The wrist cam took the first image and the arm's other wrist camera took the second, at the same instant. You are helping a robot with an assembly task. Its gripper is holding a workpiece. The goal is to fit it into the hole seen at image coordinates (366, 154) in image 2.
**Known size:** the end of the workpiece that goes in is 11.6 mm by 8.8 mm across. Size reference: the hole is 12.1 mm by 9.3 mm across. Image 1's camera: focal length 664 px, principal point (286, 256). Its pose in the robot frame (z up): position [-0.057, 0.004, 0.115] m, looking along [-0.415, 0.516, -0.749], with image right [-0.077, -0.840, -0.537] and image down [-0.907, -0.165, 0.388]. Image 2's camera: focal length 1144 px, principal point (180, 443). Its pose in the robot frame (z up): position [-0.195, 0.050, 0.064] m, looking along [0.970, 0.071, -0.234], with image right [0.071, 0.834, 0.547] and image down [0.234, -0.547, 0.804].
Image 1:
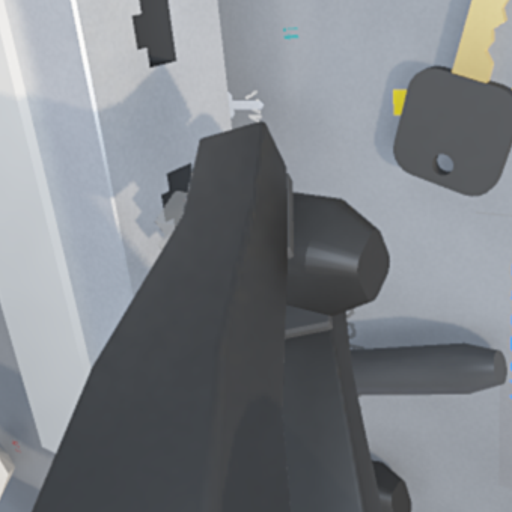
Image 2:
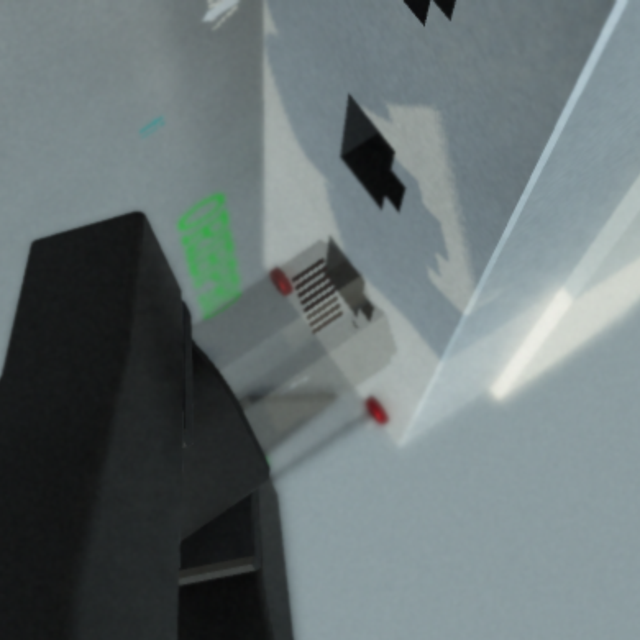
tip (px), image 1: (180, 228)
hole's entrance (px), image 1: (183, 198)
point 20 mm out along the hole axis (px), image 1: (271, 212)
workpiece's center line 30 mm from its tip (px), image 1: (335, 258)
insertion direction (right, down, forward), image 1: [-0.84, -0.16, 0.52]
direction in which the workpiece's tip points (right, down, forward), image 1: [-0.83, -0.17, 0.53]
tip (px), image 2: (358, 301)
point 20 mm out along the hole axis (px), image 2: (186, 270)
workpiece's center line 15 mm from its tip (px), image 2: (220, 394)
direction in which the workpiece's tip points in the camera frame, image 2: [0.82, -0.56, 0.07]
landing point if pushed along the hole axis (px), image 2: (440, 247)
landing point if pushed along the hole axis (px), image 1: (141, 220)

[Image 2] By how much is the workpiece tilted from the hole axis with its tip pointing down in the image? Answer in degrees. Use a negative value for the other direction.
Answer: -1

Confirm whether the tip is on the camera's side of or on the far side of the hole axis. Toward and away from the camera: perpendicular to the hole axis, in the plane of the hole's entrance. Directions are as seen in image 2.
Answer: camera's side

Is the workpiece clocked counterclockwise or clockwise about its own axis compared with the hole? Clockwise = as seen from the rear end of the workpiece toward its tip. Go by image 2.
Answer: counterclockwise

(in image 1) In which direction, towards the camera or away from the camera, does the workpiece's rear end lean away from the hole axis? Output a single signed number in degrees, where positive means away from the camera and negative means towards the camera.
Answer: -1

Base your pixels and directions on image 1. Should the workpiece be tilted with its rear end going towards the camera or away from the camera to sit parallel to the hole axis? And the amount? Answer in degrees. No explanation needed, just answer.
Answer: away, 1 deg
